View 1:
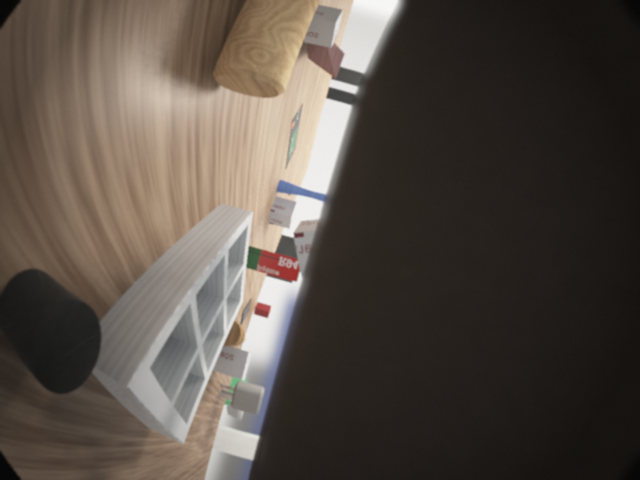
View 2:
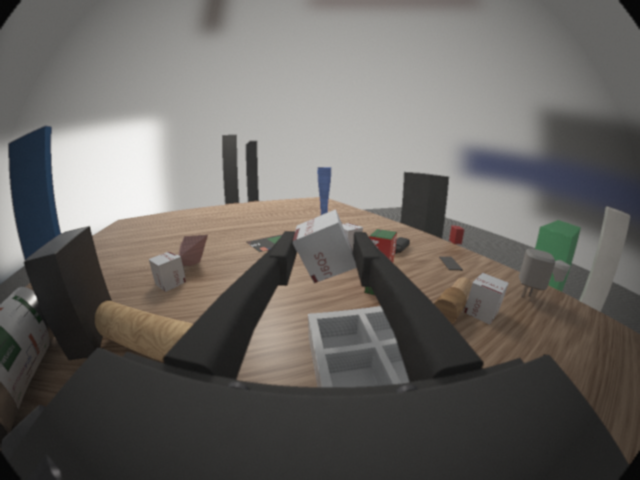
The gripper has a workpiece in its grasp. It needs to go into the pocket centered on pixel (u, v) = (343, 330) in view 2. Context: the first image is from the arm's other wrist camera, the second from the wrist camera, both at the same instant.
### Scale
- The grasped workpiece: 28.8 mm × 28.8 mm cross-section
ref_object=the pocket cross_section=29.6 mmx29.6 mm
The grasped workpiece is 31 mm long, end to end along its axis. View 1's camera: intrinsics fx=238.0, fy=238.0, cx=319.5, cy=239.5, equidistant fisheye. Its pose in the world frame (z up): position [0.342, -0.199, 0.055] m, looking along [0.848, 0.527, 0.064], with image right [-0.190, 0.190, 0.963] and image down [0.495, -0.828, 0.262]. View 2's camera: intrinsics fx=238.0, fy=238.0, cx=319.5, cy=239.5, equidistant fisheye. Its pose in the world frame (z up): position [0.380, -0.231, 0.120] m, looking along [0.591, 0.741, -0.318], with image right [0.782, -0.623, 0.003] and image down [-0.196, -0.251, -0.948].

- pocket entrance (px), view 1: [237, 258]
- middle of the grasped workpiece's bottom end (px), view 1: [300, 247]
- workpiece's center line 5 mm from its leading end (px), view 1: [308, 246]
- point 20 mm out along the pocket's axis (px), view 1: [270, 267]
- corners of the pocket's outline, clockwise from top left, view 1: [248, 224], [243, 264], [226, 293], [228, 249]
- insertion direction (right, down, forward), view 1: [-0.96, -0.26, -0.06]
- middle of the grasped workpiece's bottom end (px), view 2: [334, 265]
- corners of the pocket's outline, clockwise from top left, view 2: [316, 318], [358, 314], [372, 342], [323, 348]
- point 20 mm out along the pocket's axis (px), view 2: [344, 304]
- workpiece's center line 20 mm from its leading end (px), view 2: [322, 239]
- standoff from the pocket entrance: 33.1 mm
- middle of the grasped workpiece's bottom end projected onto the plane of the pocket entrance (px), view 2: [333, 306]
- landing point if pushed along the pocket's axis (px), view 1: [252, 234]

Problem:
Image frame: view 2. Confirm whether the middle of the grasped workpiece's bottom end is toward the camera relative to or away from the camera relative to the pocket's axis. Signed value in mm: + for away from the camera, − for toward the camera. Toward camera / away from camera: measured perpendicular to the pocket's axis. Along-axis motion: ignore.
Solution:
26.9

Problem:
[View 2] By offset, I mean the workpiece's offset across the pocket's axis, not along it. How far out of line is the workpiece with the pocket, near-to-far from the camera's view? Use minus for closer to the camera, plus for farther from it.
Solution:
+26.9 mm

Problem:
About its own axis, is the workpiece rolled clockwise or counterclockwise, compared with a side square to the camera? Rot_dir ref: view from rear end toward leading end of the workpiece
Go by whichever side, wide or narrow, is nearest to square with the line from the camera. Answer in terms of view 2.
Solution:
clockwise

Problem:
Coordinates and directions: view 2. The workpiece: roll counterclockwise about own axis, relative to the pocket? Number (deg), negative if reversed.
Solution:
-10

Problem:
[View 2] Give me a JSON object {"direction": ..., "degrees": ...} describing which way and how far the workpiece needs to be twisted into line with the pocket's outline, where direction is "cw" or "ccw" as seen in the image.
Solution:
{"direction": "ccw", "degrees": 10}

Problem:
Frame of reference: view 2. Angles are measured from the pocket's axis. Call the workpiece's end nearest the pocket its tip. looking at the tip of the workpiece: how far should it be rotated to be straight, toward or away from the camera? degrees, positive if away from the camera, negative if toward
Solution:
-5°

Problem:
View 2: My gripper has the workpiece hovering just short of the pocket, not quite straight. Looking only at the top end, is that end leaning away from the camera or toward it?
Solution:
Toward the camera.

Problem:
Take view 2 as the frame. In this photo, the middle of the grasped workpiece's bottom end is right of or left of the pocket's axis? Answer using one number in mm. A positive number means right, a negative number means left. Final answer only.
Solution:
-7.6

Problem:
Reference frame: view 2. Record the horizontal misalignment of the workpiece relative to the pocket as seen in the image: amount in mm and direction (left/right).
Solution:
7.6 mm left

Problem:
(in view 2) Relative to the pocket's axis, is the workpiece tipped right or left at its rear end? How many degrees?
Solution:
left, 23°

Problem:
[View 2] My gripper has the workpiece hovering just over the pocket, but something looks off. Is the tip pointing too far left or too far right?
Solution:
Too far right.

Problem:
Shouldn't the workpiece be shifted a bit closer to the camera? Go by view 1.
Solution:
Yes

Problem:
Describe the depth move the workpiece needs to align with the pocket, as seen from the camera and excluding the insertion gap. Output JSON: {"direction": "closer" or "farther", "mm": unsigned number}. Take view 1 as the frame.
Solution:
{"direction": "closer", "mm": 22.6}
